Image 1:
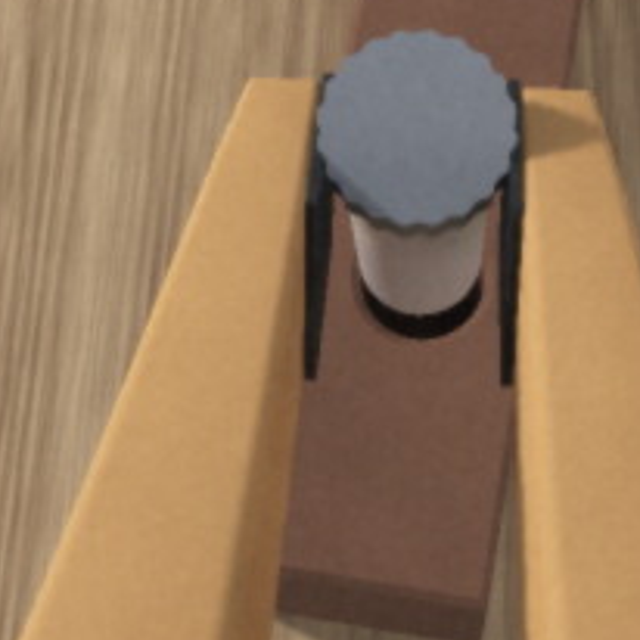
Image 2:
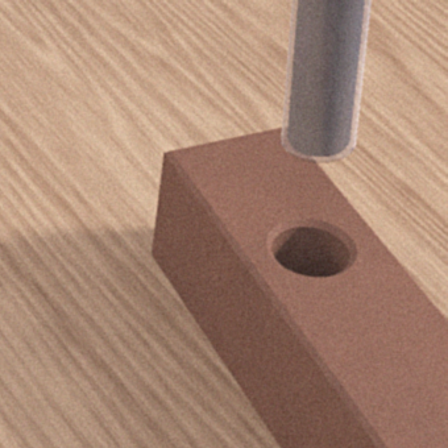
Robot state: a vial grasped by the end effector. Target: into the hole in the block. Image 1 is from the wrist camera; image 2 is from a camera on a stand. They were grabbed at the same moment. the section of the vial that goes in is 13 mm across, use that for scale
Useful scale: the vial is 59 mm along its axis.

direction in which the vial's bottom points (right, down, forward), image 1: [-0.03, 0.30, 0.95]
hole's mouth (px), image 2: (311, 247)
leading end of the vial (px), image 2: (317, 146)
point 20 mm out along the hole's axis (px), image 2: (329, 160)

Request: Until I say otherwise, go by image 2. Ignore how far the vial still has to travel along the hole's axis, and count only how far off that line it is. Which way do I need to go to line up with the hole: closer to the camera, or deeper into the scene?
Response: Closer to the camera.

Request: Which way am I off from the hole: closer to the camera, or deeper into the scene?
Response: Deeper into the scene.
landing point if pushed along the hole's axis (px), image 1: (418, 309)
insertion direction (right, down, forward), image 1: [-0.04, 0.43, 0.90]
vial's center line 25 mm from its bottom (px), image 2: (329, 16)

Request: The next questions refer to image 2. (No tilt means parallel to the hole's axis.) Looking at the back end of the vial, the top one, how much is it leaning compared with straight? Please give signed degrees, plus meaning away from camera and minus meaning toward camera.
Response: +6°

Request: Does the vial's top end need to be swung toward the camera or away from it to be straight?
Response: The top end needs to be swung toward the camera.
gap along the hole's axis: 20.2 mm
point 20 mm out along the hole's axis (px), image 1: (424, 219)
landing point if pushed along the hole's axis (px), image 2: (300, 234)
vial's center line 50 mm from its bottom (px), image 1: (417, 150)

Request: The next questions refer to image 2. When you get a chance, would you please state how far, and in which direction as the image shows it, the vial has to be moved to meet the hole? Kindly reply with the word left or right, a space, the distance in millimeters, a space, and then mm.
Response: right 2.5 mm

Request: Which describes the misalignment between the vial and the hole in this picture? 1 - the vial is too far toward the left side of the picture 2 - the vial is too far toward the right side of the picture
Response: 1

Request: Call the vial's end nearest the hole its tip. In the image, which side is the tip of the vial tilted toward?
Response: Right

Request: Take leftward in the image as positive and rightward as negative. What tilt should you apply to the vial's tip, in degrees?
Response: 5°
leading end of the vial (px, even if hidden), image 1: (420, 255)
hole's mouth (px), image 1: (422, 276)
